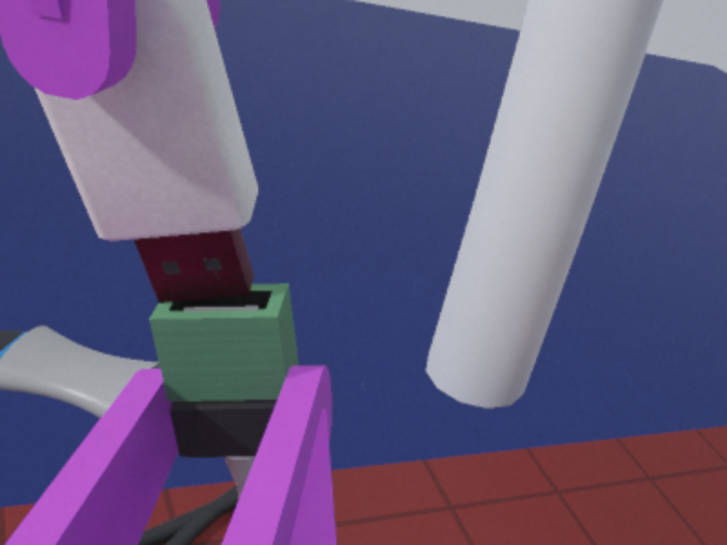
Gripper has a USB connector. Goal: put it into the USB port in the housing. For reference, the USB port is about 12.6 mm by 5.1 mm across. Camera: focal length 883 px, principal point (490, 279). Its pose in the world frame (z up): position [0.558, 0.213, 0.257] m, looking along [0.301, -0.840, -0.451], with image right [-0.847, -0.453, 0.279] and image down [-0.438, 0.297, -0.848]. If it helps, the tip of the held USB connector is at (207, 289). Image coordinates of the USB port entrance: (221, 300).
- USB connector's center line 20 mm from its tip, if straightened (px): (181, 146)
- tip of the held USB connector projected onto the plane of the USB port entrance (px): (208, 295)

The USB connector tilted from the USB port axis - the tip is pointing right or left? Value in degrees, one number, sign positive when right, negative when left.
7

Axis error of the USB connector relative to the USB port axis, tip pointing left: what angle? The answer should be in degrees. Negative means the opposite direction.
-7

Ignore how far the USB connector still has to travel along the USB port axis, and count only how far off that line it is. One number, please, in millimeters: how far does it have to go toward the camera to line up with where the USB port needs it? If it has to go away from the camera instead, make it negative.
+2.0 mm

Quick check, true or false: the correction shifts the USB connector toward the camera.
True

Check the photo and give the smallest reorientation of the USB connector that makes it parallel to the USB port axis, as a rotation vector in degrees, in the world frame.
[10, 1, -3]
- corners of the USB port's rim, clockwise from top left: (178, 292), (273, 290), (265, 310), (167, 311)
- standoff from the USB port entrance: 0.9 mm

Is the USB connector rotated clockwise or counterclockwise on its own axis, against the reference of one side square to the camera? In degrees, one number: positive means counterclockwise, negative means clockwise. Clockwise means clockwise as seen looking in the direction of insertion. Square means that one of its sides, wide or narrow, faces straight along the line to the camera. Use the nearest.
-22

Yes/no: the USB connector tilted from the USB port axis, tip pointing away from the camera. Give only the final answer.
yes

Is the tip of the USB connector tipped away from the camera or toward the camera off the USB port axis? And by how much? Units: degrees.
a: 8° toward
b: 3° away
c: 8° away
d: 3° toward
c
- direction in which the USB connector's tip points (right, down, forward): [0.07, 0.78, 0.63]

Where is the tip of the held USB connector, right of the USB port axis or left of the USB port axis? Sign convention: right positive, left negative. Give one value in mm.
-1.5
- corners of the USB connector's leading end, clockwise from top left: (166, 283), (255, 275), (250, 296), (158, 304)
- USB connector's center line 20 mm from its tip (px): (162, 159)

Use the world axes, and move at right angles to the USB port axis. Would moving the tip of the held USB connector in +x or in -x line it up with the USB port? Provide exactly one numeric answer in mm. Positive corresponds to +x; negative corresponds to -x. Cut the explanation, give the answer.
-2.4

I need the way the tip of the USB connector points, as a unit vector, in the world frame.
[-0.21, -0.33, -0.92]

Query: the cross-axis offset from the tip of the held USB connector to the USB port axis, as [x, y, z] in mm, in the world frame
[-2.4, 0.3, 0.6]
